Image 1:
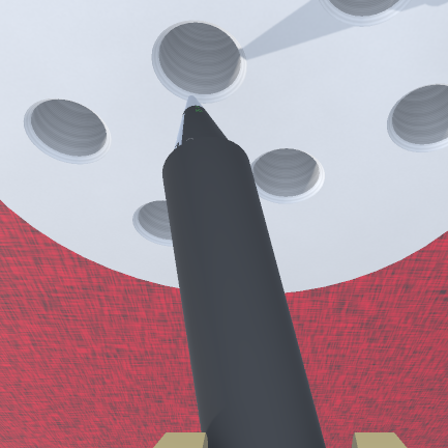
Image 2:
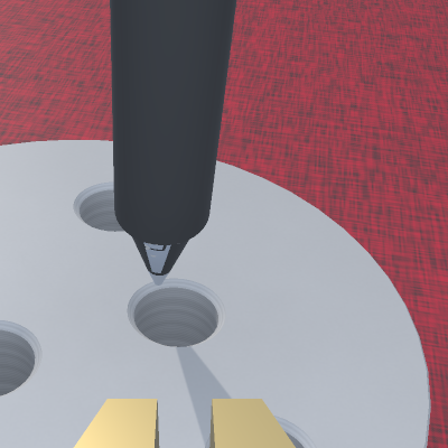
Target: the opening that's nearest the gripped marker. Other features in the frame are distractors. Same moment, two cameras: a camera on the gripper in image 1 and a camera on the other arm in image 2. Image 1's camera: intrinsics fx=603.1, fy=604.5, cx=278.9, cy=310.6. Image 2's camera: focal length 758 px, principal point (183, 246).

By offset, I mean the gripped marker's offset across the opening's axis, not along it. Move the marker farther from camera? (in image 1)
No

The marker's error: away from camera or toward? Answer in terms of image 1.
Away from the camera.

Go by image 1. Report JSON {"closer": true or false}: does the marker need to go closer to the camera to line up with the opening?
{"closer": true}

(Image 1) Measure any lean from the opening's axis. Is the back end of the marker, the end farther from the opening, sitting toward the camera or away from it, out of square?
Toward the camera

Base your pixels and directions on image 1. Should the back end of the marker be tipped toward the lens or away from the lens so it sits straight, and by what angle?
Away from the lens, 4°

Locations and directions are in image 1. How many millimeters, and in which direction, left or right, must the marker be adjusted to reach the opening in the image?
1.0 mm, right

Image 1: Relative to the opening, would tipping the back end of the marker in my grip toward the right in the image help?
No
